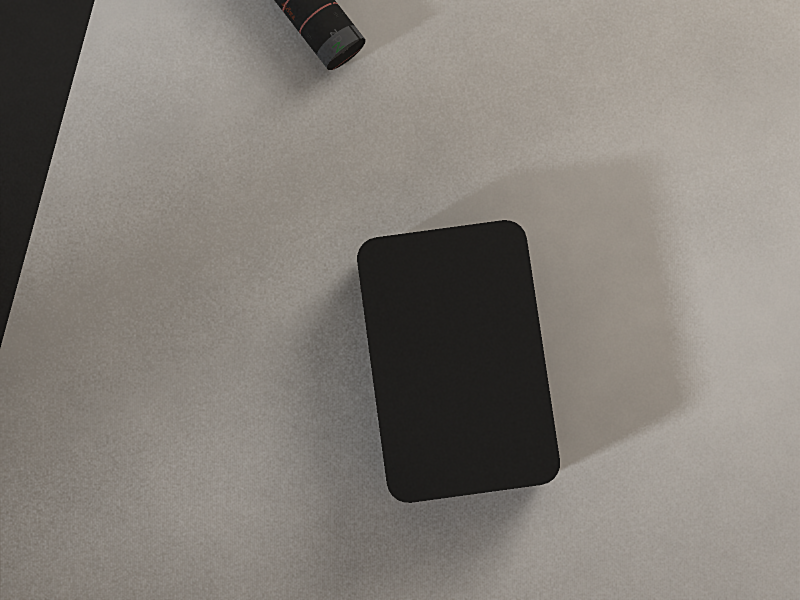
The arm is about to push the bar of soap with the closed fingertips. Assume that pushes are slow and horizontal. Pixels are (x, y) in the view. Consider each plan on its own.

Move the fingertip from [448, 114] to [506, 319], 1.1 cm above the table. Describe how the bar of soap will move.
It slides, and turns clockwise by about 25° (seen from above).

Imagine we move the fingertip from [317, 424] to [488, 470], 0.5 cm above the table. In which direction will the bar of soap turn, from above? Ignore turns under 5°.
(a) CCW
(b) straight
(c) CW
a

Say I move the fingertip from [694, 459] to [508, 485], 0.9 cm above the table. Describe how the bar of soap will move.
It slides, and turns clockwise by about 25° (seen from above).

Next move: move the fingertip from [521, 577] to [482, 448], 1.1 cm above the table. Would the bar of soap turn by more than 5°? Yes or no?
No

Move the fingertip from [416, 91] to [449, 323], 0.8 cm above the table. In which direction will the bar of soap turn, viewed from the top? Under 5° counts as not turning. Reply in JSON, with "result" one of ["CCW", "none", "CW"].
{"result": "none"}

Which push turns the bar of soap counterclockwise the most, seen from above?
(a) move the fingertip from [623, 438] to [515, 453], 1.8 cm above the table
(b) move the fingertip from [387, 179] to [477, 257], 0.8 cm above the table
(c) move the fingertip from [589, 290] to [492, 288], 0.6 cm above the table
(c)
